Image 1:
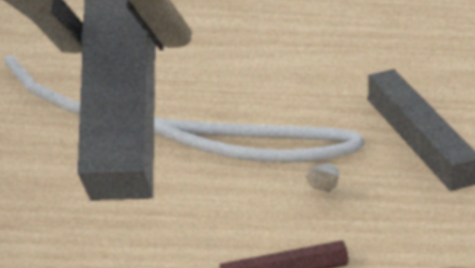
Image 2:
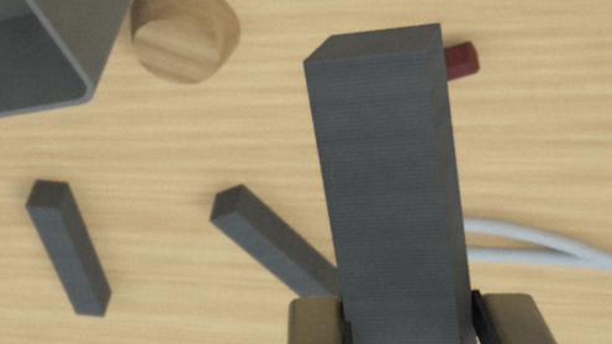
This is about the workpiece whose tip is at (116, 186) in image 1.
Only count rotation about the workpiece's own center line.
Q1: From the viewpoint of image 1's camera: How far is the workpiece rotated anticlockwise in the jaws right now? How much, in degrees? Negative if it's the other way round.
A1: -15

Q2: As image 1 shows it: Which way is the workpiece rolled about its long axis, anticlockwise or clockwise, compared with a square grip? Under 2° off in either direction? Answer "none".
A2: clockwise

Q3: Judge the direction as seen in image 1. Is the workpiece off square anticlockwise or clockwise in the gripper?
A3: clockwise
